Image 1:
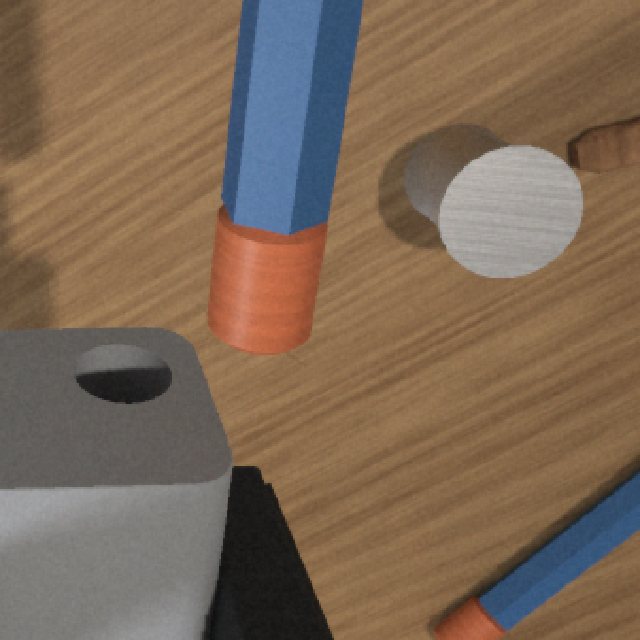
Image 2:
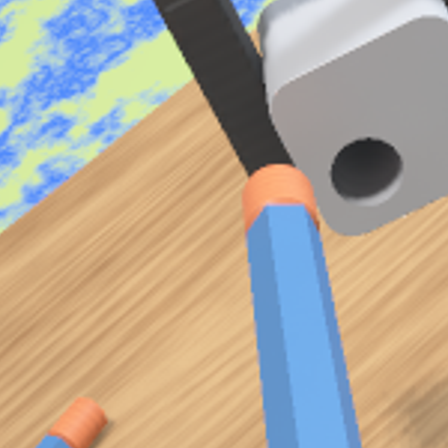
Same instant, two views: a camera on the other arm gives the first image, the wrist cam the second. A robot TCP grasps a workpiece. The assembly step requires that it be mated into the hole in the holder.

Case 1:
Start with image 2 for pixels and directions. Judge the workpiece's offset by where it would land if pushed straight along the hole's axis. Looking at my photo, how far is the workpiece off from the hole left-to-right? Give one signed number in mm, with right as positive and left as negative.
-13 mm

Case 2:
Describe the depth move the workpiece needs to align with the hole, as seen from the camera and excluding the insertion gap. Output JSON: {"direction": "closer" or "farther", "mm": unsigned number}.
{"direction": "farther", "mm": 3}

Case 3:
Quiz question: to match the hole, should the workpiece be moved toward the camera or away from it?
Away from it

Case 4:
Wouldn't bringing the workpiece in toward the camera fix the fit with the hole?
No
